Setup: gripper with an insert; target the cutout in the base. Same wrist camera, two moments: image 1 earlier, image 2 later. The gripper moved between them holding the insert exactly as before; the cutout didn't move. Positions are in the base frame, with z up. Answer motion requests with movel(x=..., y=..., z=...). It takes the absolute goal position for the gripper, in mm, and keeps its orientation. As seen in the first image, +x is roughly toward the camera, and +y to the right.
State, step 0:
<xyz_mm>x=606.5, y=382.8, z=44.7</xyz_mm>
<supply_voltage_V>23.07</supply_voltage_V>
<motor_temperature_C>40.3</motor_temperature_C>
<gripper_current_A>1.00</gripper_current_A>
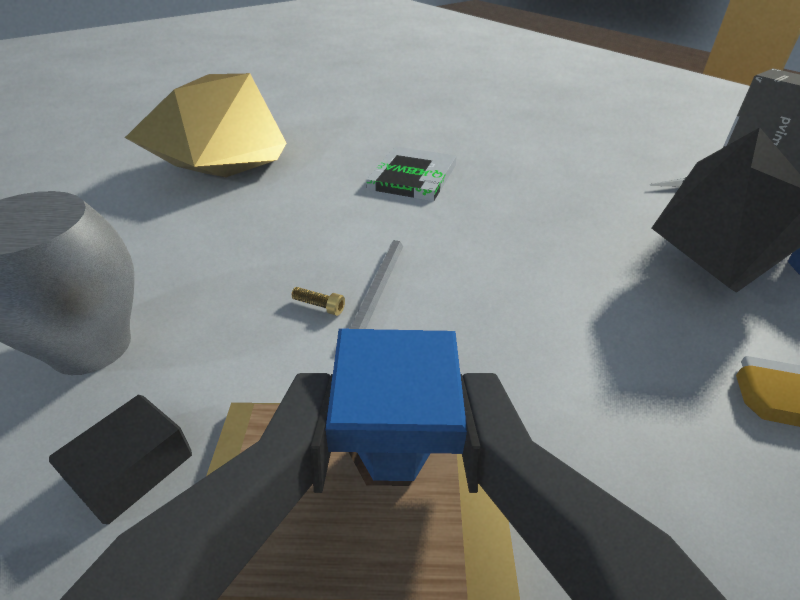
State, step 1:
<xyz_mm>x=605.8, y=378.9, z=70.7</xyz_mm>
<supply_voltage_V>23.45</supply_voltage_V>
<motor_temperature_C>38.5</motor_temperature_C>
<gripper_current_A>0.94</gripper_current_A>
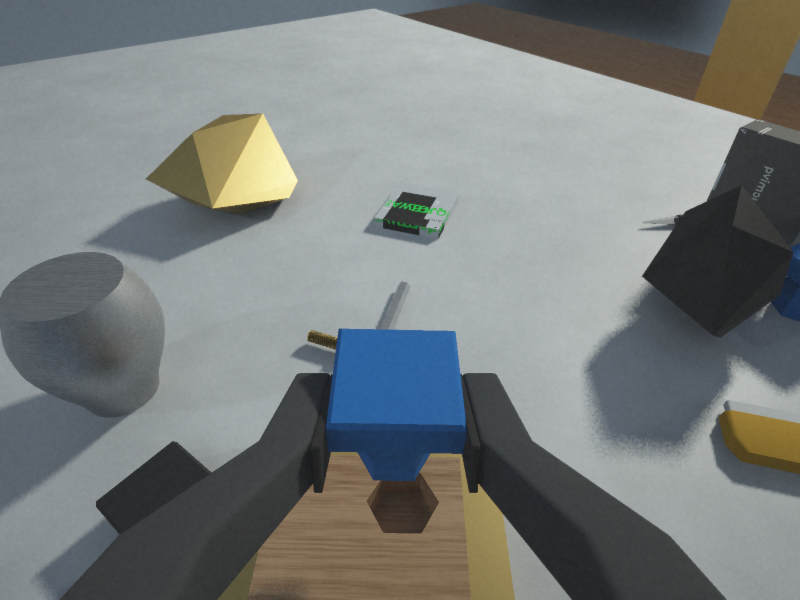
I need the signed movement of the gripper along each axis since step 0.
x=-0.7, y=-3.9, z=26.0
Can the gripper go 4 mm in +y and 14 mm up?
movel(x=605.8, y=382.9, z=84.7)
